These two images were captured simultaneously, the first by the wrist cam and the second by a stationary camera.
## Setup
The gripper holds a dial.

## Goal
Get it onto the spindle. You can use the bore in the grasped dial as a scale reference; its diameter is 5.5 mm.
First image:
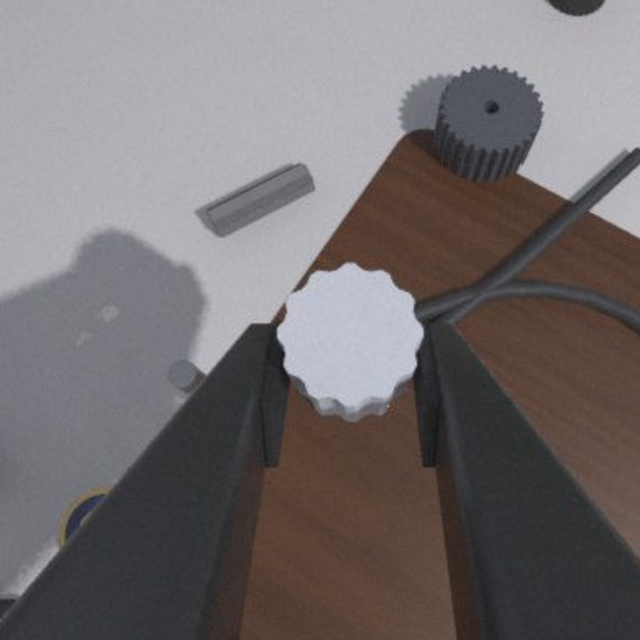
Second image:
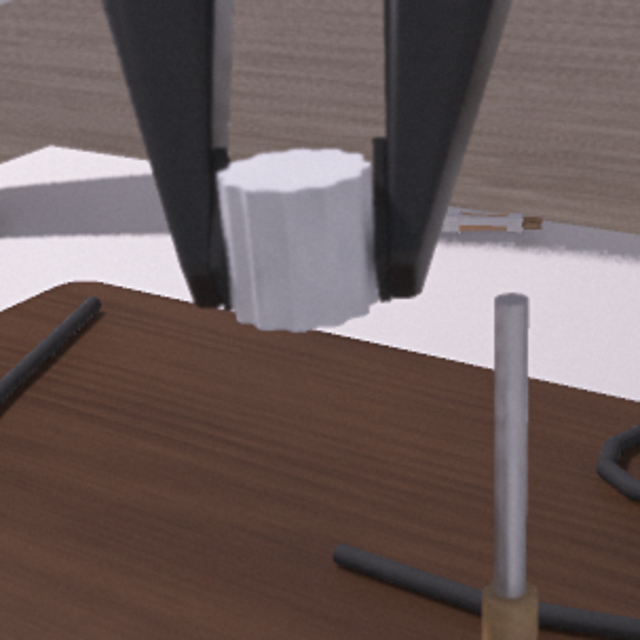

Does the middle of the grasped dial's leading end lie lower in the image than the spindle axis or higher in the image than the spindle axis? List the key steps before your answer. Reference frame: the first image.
Leading end at [351, 359], spindle at [181, 373]
Gap along the axis ≈ 1.3 mm
Pushed straight on, it lands at [351, 361]
Its miss has a component of 12.0 px up in the image
Scale that way ≈ 5.47 px/mm
Offset = 12.0 / 5.47 = 2.2 mm
So: higher

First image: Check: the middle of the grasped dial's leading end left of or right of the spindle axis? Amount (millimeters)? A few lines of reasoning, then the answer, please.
Leading end at [351, 359], spindle at [181, 373]
Gap along the axis ≈ 1.3 mm
Pushed straight on, it lands at [351, 361]
Its miss has a component of 169.5 px right
Scale that way ≈ 5.49 px/mm
Offset = 169.5 / 5.49 = 30.9 mm
So: right, 30.9 mm
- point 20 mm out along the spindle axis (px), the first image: [147, 348]
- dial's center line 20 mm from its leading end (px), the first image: [350, 333]
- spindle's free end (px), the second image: [511, 299]
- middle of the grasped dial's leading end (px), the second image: [304, 304]
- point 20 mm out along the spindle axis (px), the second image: [511, 168]
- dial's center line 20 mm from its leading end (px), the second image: [294, 174]
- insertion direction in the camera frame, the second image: [0.08, 0.87, 0.49]
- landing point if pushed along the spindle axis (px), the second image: [305, 312]
